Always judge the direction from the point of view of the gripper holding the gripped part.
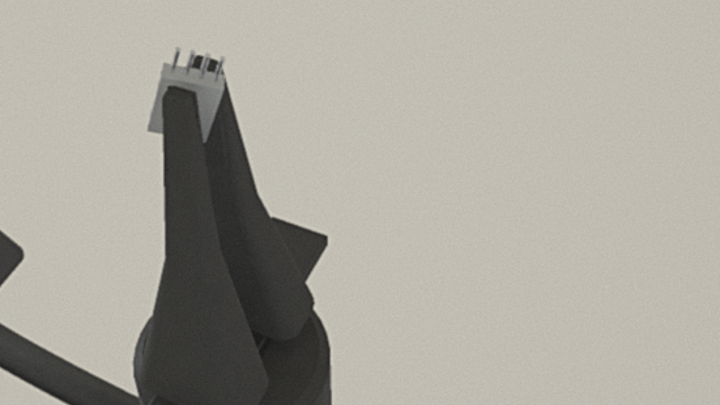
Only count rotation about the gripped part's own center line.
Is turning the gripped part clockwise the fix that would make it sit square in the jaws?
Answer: no
